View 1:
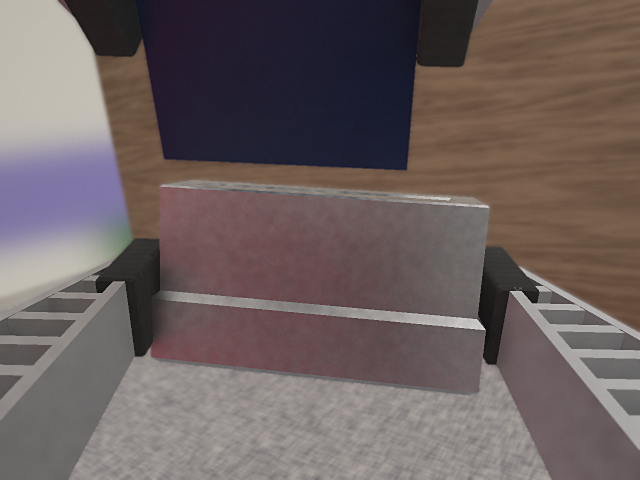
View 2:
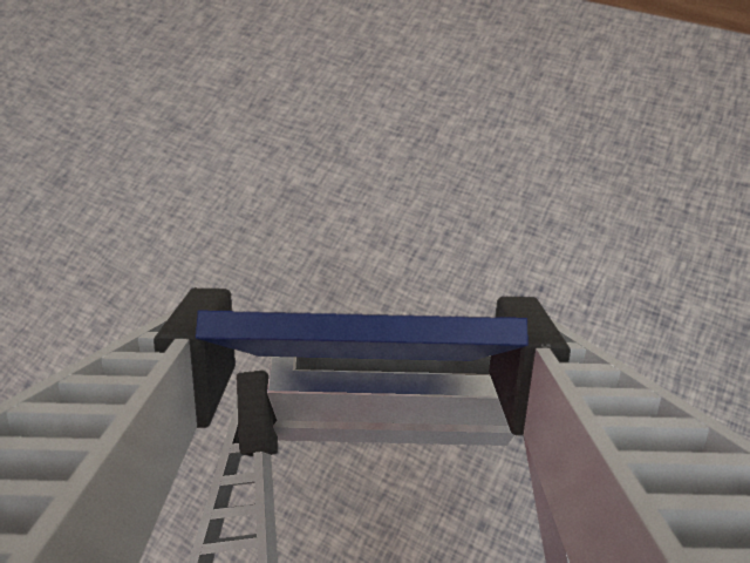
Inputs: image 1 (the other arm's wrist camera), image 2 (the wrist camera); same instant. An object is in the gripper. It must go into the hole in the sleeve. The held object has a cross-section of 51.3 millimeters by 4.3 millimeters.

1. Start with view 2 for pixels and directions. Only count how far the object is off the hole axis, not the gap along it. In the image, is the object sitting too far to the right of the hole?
No
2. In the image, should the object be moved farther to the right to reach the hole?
Yes
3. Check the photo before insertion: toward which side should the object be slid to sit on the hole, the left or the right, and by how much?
The right, 9 mm
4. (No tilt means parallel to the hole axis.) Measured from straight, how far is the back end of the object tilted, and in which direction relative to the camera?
20°, toward the camera
